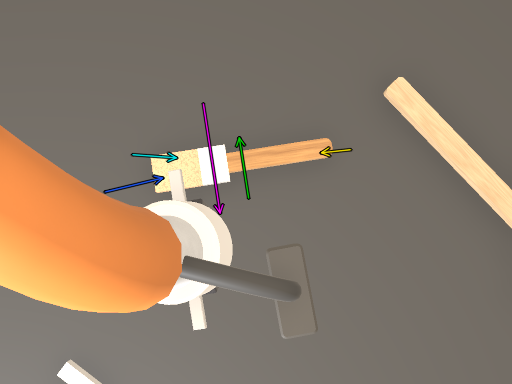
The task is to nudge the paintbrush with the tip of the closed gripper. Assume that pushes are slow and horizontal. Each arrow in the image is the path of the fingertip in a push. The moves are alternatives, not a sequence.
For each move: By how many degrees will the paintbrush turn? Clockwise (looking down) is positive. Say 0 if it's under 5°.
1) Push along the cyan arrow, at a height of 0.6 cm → 0
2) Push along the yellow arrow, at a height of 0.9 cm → 0
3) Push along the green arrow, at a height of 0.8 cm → -18
